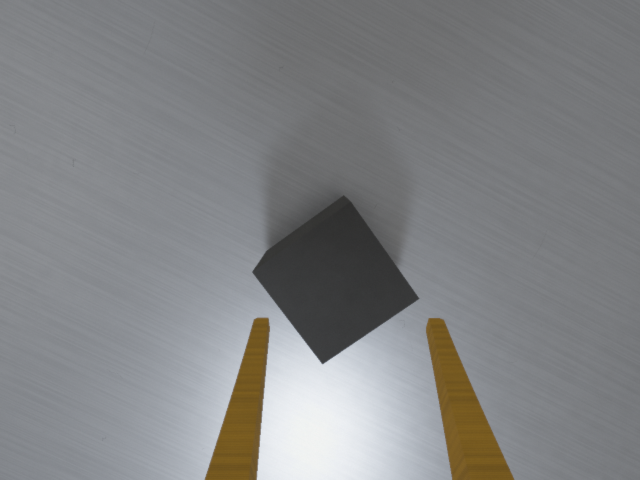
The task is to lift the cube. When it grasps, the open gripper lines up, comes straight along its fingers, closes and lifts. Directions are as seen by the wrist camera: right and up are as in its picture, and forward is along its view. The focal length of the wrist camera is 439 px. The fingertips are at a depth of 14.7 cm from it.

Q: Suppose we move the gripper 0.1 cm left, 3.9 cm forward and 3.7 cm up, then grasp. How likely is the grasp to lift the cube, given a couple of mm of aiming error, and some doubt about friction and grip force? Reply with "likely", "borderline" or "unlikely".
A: unlikely

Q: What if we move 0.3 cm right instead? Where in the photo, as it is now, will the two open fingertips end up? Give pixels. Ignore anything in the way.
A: [277, 323] and [435, 324]

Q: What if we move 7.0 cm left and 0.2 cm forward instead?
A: [64, 321] and [220, 321]

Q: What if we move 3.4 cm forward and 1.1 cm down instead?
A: [278, 334] and [407, 335]

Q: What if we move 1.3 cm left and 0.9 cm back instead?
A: [225, 328] and [393, 328]

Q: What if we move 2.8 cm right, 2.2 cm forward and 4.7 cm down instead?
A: [349, 434] and [487, 434]

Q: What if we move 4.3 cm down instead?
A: [269, 450] and [427, 451]

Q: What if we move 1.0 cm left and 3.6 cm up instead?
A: [239, 213] and [397, 214]
